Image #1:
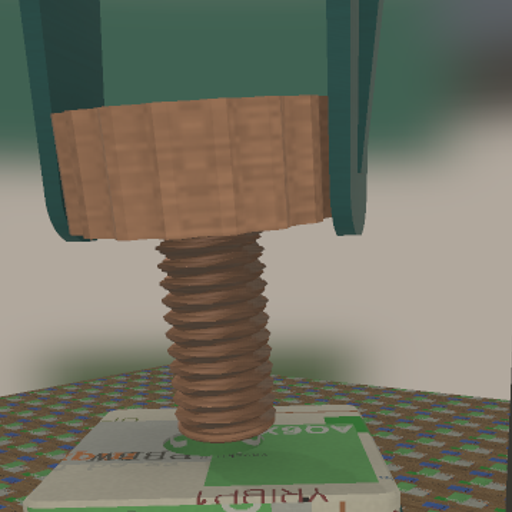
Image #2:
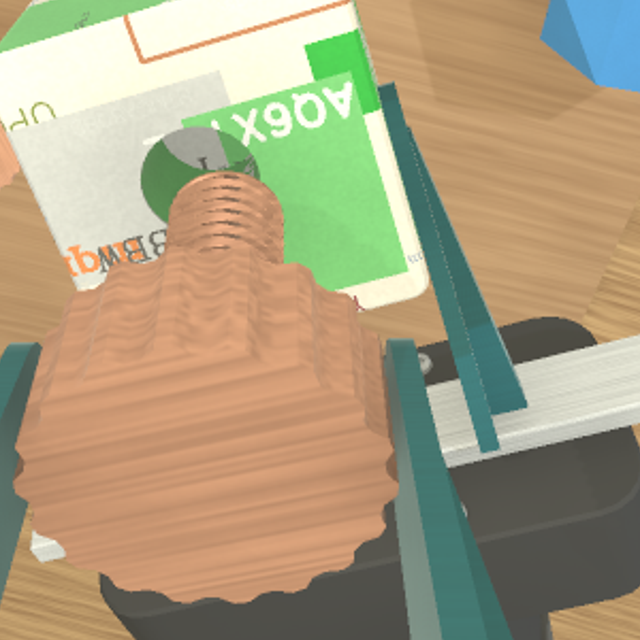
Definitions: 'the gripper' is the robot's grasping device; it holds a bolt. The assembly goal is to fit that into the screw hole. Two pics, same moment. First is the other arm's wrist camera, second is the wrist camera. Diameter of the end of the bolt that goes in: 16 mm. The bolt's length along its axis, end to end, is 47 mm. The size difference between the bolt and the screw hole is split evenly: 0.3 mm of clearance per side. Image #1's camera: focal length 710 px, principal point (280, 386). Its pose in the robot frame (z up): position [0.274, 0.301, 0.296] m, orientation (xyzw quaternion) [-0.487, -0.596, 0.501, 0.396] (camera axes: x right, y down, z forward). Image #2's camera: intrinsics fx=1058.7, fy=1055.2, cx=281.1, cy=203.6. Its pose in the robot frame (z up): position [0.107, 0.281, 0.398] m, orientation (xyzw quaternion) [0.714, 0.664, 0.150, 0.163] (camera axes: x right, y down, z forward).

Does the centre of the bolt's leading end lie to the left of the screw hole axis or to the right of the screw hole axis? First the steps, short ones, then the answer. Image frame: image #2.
Tip at (226, 216), screw hole at (200, 182)
Gap along the axis ≈ 3.9 mm
Pushed straight in, it lands at (228, 203)
Its miss has a component of 30.3 px to the right
Scale that way ≈ 7.23 px/mm
Offset = 30.3 / 7.23 = 4.2 mm
So: Right
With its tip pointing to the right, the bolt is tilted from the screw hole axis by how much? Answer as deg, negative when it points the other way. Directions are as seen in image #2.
-1
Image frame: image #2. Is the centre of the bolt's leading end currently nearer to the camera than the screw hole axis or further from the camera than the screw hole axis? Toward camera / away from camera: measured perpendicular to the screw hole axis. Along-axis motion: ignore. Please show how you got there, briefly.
Image #2: tip at (226, 216), screw hole at (200, 182)
Image #1: tip at (227, 424), screw hole at (213, 441)
Let g be the gap along the axis, d the offset away from image #2's camera, and s the offset to the right in image #2
s ≈ 4.2 mm
In image #2 it looks 4.0 mm out along the axis: 0.43 g + 0.9 d - 0.03 s = 4.0
In image #1 it looks 2.6 mm out along the axis: 0.96 g - 0.23 d - 0.14 s = 2.6
Solving: g = 4.0 mm, d = 2.7 mm
So: Further
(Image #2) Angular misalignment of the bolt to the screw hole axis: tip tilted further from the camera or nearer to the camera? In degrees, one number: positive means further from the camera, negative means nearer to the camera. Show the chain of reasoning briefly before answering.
If it were straight, the bolt would be seen about 27° from end-on
It's seen about 36° from end-on
Its back end leans 36 - 27 = 9° further from the camera, so its tip points nearer to the camera
So: -9
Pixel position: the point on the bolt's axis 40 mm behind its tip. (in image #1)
(201, 158)
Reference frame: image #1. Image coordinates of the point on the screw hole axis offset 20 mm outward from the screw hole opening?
(208, 319)
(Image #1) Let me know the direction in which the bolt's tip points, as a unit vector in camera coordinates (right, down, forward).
[0.06, 0.94, 0.34]
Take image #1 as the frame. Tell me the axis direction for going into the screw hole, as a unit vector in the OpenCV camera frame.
[0.02, 0.98, 0.20]
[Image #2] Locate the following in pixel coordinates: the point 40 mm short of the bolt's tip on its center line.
(210, 437)
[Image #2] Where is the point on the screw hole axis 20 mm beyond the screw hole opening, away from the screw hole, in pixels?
(188, 252)
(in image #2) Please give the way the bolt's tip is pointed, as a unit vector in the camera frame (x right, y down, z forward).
[0.00, -0.57, 0.82]
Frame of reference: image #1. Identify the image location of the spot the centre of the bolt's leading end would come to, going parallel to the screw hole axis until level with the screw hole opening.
(227, 448)
